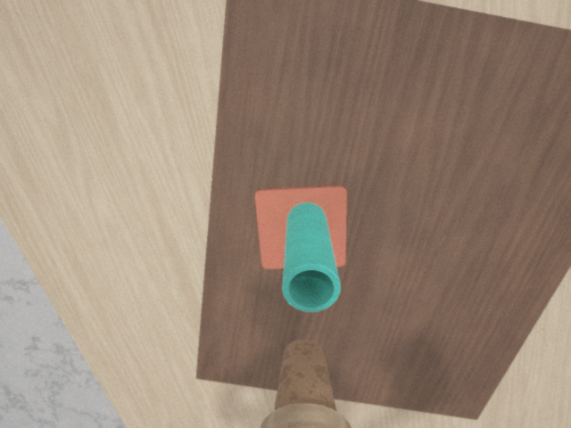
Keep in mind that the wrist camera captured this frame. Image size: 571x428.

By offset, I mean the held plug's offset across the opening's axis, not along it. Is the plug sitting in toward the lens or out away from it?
out

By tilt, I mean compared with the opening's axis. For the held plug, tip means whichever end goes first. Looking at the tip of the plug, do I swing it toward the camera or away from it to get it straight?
Away

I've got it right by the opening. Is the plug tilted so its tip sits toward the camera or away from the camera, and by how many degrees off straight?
Tip toward the camera, 2°

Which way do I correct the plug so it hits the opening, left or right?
right

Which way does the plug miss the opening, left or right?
left

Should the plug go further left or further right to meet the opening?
right
